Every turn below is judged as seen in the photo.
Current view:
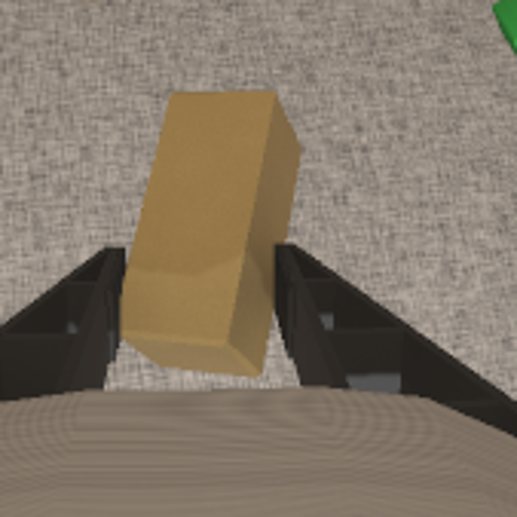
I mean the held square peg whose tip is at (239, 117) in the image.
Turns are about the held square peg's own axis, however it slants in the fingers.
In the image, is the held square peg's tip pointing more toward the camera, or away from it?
Away
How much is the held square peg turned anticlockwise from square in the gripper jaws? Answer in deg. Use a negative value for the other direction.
19
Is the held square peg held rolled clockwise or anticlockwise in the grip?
Anticlockwise
